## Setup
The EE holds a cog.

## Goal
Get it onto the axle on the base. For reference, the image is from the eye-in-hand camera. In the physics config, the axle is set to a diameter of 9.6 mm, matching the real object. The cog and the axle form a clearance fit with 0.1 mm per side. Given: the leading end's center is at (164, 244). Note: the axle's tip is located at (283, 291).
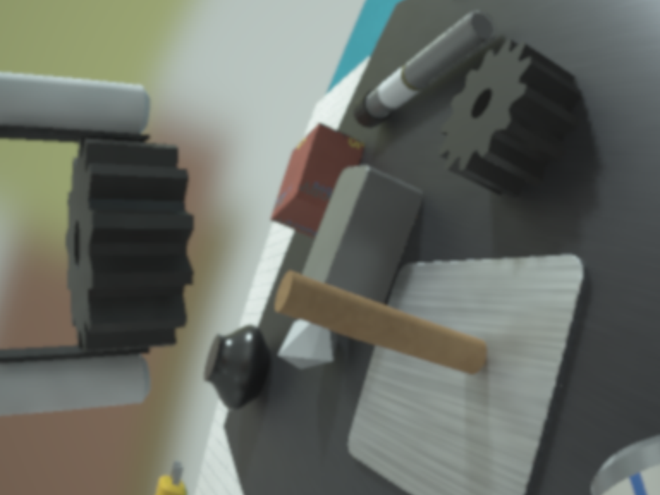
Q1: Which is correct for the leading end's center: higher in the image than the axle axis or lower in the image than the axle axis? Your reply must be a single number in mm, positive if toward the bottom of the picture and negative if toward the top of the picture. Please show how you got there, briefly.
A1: Leading end at (164, 244), axle at (283, 291)
Gap along the axis ≈ 28.5 mm
Pushed straight on, it lands at (284, 290)
Its miss has a component of 1.0 px toward the top of the picture
Scale that way ≈ 4.52 px/mm
Offset = 1.0 / 4.52 = 0.2 mm
Answer: -0.2
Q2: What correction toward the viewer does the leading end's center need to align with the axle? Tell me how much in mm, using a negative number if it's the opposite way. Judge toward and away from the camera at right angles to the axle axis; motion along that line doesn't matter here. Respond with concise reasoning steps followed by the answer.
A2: Leading end at (164, 244), axle at (283, 291)
Gap along the axis ≈ 28.5 mm
Pushed straight on, it lands at (284, 290)
Its miss has a component of 0.9 px toward the viewer
Scale that way ≈ 1.11 px/mm
Offset = 0.9 / 1.11 = 0.8 mm
Answer: -0.8
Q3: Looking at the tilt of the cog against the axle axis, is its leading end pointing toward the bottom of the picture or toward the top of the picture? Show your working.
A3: Leading end at (164, 244)
10 mm back along its center line: (118, 244)
If it were straight, that would be at (121, 227)
The difference has a component of 16.7 px toward the bottom of the picture
At about 4.91 px/mm, that's 16.7 / 4.91 = 3.4 mm
Its rear end leans asin(3.4 / 10) = 20° that way, so its leading end points toward the top of the picture
Answer: up
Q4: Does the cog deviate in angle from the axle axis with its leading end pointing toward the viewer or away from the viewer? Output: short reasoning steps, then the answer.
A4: If it were straight, the cog would be seen about 87° from end-on
It's seen about 74° from end-on
Its rear end leans 87 - 74 = 13° toward the viewer, so its leading end points away from the viewer
Answer: away
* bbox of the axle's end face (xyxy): [275, 270, 292, 311]
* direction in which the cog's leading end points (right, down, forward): [0.70, 0.00, 0.72]
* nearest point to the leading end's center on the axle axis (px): (163, 245)
